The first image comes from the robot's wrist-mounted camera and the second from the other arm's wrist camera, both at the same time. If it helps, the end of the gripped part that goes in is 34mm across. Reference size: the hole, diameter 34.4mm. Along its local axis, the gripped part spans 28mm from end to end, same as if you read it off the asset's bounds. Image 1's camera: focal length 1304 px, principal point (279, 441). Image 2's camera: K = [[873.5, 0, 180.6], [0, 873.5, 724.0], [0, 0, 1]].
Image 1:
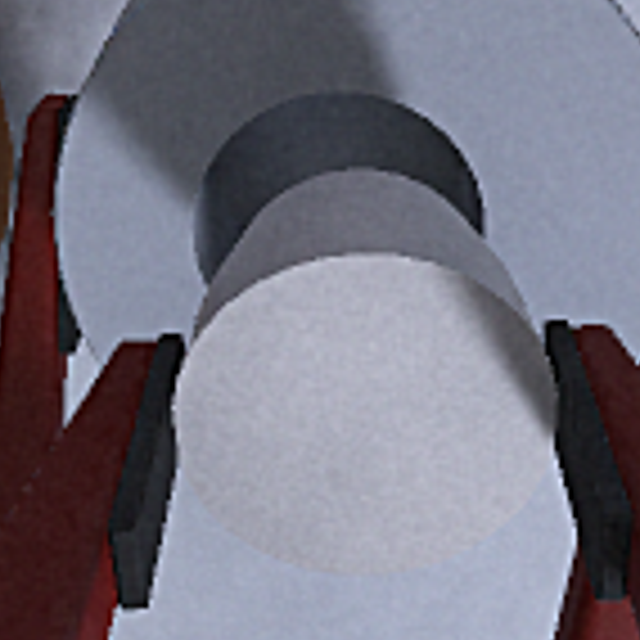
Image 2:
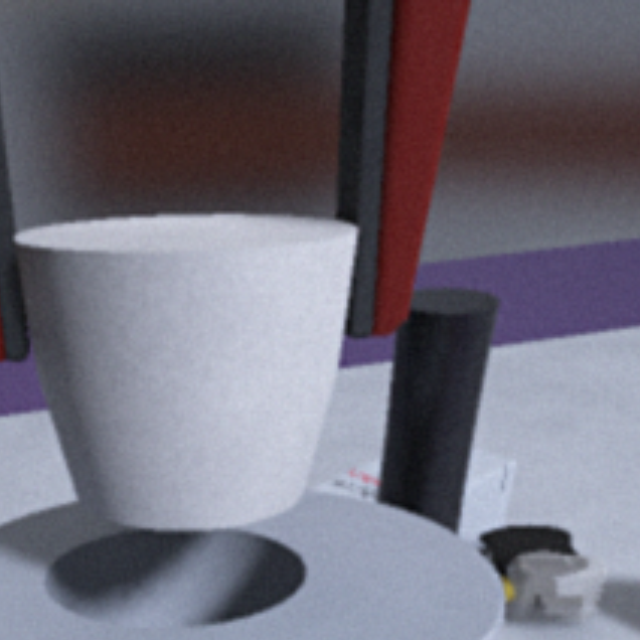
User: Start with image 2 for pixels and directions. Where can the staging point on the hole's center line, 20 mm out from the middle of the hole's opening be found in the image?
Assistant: (168, 413)

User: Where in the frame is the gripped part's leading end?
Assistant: (189, 486)

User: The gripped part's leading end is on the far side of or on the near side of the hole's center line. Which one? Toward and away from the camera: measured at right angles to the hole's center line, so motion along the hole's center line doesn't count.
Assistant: near side

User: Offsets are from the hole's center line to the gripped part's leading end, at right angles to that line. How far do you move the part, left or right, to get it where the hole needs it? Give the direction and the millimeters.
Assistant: 2.2 mm left

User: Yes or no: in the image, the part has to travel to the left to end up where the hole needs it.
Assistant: Yes

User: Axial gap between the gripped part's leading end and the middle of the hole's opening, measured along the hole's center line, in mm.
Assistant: 11.4 mm

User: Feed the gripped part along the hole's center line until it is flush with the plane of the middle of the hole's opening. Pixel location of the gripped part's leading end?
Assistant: (192, 573)

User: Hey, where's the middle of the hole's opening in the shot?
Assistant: (175, 570)

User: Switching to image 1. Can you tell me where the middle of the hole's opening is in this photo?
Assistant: (338, 235)

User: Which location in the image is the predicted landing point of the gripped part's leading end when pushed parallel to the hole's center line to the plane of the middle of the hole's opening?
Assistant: (355, 246)

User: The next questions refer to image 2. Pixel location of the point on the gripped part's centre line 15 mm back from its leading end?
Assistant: (187, 358)

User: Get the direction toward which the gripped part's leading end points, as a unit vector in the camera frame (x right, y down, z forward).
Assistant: [0.02, 0.82, 0.57]

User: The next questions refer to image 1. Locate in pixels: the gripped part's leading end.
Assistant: (357, 288)

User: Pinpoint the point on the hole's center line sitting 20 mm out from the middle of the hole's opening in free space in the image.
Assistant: (338, 312)

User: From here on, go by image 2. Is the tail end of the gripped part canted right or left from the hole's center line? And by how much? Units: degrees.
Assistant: 1° right

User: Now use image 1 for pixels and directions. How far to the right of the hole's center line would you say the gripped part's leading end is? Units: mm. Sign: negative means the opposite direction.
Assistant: 2.1

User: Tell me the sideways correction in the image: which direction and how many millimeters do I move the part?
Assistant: Left, 2.1 mm
